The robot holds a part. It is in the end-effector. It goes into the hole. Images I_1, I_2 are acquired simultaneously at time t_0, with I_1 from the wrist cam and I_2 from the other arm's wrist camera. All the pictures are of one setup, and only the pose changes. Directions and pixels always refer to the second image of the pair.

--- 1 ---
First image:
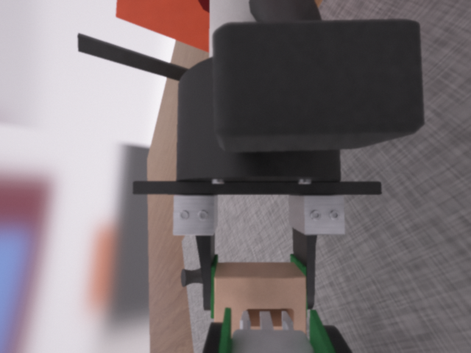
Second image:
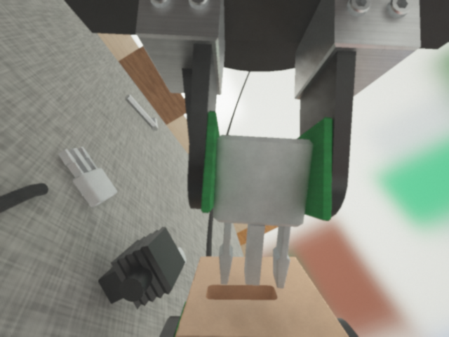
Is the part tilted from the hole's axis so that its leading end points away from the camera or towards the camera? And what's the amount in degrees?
Away, 7°

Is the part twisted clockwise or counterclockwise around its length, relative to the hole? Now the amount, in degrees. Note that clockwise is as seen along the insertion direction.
0°

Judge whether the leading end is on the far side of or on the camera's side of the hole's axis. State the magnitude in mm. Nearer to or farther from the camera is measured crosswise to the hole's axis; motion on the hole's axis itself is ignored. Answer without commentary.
Camera's side, 2.1 mm

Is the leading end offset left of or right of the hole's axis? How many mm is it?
Right, 2.8 mm
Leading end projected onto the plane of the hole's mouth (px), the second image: (251, 297)

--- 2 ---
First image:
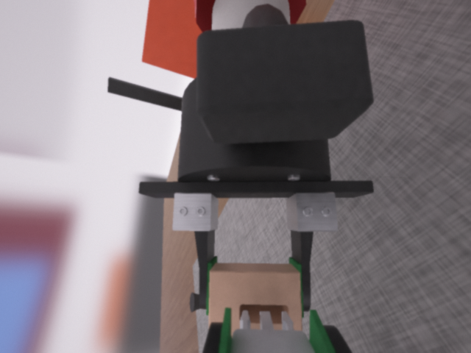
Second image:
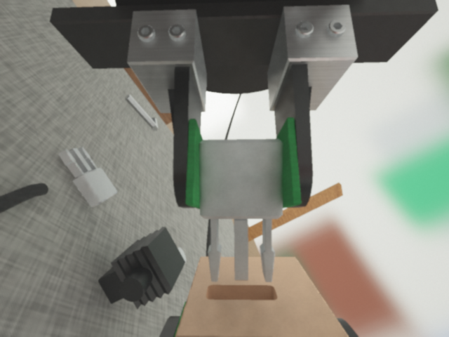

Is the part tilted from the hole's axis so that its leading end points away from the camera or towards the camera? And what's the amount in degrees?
0°

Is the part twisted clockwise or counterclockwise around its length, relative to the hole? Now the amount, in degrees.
0°

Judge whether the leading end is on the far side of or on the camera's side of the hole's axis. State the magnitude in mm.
0.0 mm

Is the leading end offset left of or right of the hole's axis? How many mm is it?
0.0 mm
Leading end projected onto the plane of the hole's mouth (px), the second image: (241, 292)
